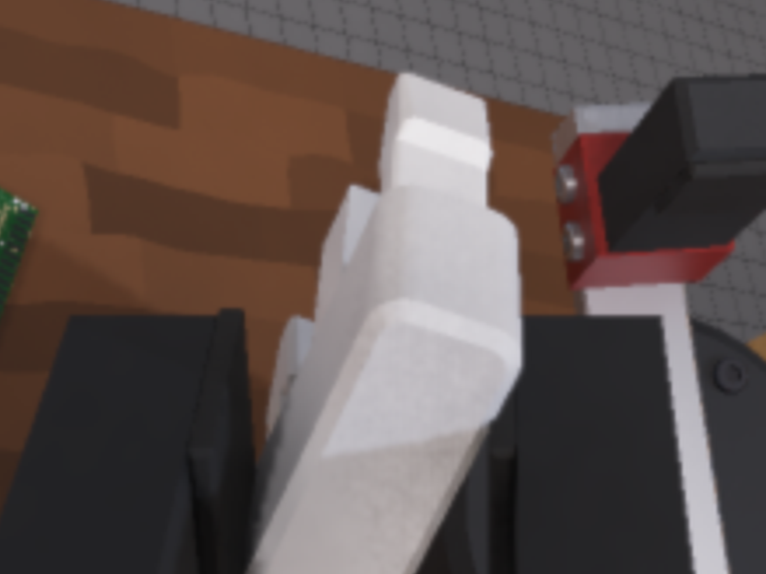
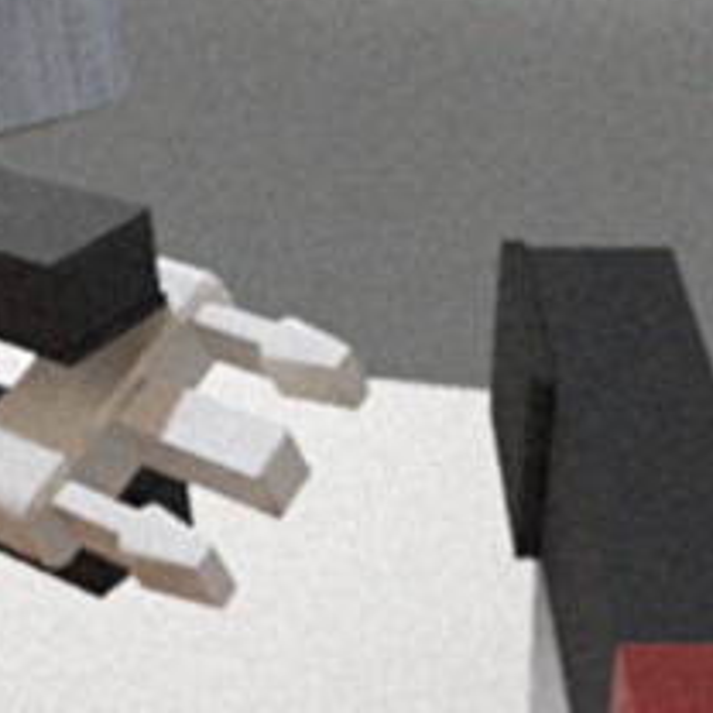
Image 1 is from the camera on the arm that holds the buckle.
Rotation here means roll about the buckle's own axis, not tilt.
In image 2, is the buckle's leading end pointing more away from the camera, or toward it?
Toward
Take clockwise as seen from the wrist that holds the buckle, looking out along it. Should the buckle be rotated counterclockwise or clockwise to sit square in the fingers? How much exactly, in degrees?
22.7 degrees counterclockwise
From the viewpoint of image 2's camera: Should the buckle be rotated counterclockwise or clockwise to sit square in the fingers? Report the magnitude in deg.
22.7 degrees clockwise
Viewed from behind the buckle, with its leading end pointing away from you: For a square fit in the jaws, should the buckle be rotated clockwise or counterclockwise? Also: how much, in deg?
22.7 degrees counterclockwise
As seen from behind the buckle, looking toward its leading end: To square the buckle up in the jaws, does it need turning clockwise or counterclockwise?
Counterclockwise
